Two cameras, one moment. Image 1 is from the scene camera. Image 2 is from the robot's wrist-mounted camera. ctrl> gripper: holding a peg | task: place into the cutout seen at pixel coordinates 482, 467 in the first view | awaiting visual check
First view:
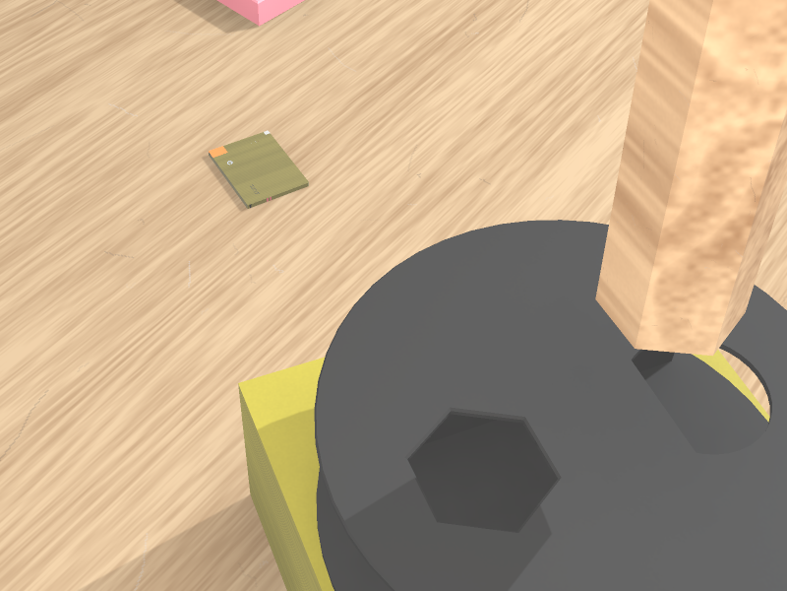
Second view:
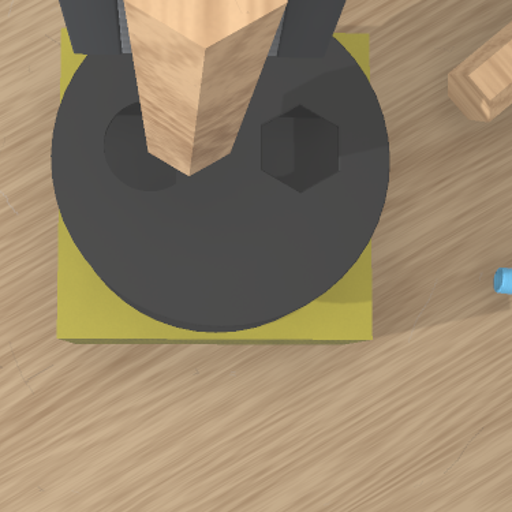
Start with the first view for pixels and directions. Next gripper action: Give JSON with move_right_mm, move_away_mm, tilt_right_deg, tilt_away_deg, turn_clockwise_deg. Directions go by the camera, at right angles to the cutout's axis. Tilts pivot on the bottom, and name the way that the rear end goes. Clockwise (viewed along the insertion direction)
{"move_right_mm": -26.1, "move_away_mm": -27.2, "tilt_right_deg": 3, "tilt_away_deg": -4, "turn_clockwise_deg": 0}
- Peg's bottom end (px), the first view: (670, 305)
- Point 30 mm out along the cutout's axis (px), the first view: (499, 374)
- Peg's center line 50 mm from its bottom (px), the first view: (726, 76)
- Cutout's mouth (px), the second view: (300, 147)
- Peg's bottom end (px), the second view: (189, 128)
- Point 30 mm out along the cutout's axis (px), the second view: (317, 117)
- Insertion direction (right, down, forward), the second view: [-0.03, 0.06, 1.00]
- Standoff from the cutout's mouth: 29 mm
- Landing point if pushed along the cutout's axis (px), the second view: (187, 156)
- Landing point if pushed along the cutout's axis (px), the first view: (638, 397)
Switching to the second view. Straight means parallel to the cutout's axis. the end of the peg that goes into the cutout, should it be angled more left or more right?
right
